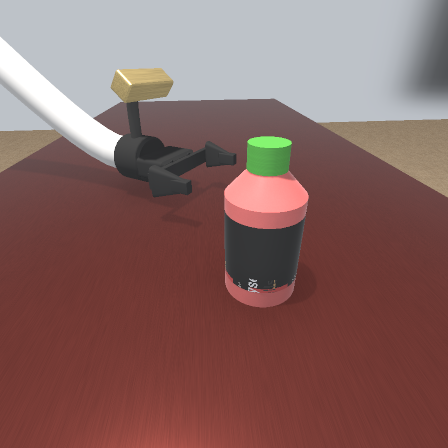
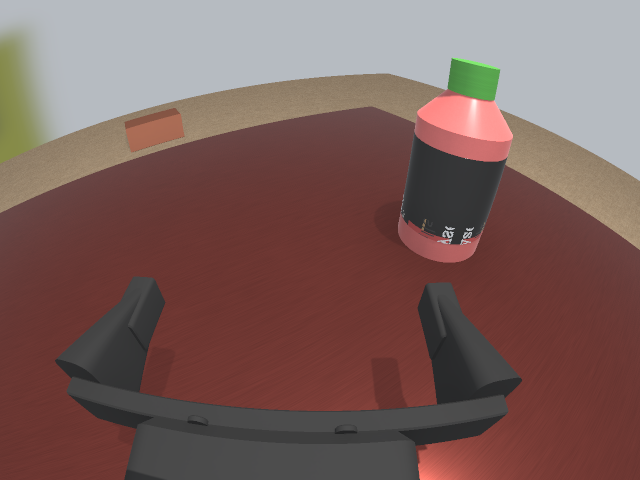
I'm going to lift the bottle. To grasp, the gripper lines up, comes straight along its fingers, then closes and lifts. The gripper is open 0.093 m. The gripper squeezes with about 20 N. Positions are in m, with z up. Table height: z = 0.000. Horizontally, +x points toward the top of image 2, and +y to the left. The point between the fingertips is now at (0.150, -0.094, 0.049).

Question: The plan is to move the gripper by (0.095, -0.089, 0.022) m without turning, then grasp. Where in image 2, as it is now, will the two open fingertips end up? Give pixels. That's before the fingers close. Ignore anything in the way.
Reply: (378, 135) and (519, 150)

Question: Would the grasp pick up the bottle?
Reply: Yes.

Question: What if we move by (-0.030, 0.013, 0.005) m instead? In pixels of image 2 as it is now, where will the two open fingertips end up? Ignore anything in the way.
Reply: (93, 347) and (401, 368)
